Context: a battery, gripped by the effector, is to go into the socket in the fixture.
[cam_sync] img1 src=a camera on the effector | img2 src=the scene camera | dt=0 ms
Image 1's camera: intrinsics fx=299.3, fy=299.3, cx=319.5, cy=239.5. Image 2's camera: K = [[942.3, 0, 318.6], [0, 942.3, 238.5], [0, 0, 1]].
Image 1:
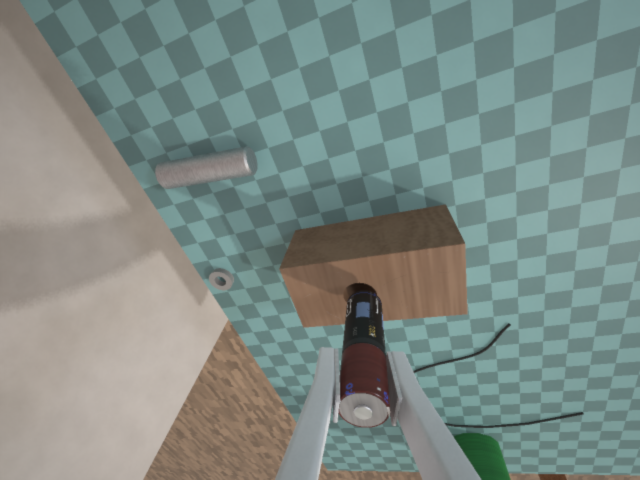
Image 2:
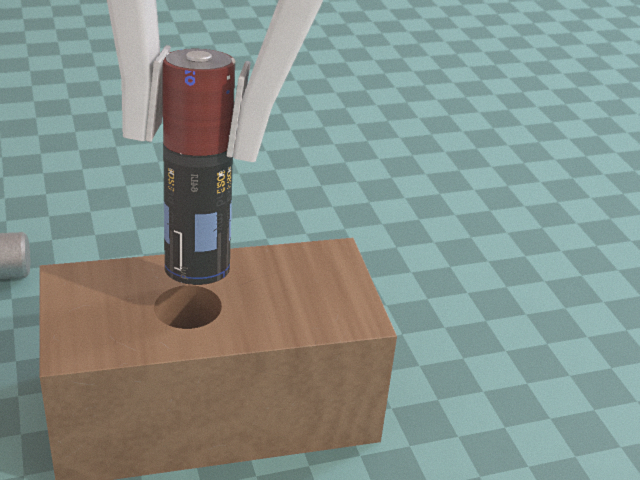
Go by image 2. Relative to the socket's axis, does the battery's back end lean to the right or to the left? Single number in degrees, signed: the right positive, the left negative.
+1
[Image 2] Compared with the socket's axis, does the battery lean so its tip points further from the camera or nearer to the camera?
nearer
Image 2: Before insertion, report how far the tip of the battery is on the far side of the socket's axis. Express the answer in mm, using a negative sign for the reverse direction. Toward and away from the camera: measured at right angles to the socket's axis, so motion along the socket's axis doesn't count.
+4.0
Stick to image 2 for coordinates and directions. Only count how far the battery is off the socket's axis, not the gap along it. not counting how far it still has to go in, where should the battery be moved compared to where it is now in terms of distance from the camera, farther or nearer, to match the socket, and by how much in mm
nearer, 4.0 mm
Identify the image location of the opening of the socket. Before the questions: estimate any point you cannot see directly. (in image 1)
[360, 295]
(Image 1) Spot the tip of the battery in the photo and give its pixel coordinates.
[364, 304]
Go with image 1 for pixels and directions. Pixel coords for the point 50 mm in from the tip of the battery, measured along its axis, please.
[363, 370]
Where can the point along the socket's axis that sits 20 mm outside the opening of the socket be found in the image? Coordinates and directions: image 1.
[359, 318]
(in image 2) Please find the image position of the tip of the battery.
[197, 269]
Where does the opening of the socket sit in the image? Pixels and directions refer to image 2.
[188, 306]
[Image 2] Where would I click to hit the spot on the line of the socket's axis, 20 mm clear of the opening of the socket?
[186, 257]
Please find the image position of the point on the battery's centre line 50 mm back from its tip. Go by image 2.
[198, 123]
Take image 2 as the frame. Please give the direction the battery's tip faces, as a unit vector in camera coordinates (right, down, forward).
[-0.07, 0.88, 0.47]
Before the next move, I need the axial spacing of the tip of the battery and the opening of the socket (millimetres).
12.3 mm
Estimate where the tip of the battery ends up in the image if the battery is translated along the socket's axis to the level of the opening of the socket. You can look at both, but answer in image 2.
[197, 298]
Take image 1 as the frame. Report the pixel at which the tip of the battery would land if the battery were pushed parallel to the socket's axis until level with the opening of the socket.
[364, 291]
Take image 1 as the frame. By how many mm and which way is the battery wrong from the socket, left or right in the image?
2.8 mm right
